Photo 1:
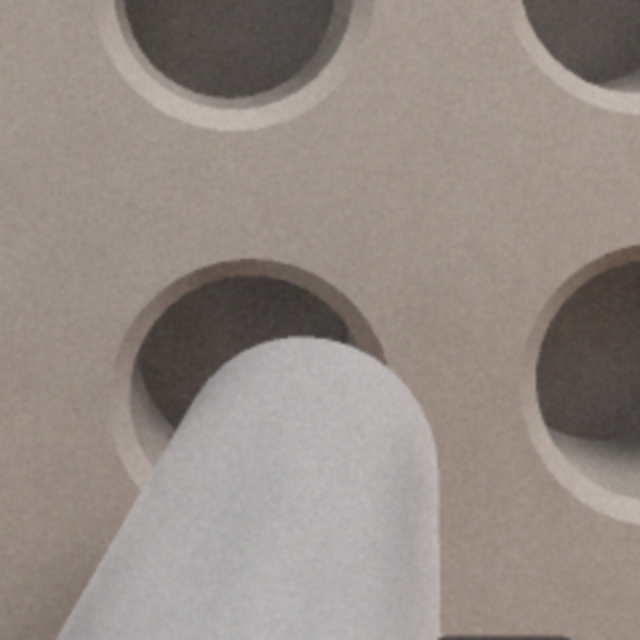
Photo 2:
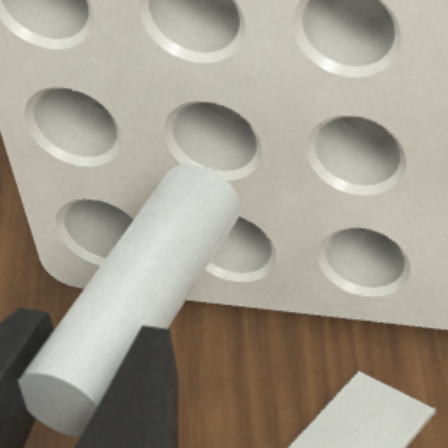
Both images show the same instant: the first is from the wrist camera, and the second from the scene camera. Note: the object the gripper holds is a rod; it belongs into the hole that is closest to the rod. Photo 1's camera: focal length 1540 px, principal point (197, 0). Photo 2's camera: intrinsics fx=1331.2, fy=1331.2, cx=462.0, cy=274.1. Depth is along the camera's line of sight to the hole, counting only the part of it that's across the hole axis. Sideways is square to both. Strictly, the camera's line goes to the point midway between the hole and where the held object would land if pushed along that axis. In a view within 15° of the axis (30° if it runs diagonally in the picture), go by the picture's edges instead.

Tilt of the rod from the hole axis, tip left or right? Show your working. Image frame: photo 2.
Tip at (202, 196)
50 mm back along its center line: (111, 330)
If it were straight, that would be at (141, 333)
The difference has a component of 28.1 px left
At about 4.32 px/mm, that's 28.1 / 4.32 = 6.5 mm
Its rear end leans asin(6.5 / 50) = 7° that way, so its tip points right
Answer: right
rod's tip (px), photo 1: (306, 466)
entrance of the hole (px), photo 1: (250, 401)
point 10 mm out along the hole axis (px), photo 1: (254, 428)
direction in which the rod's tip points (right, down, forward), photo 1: [0.15, -0.01, 0.99]
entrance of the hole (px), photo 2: (212, 141)
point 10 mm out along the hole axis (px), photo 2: (202, 165)
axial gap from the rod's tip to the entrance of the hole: 22.2 mm
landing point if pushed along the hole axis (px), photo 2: (226, 143)
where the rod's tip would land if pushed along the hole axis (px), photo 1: (290, 400)
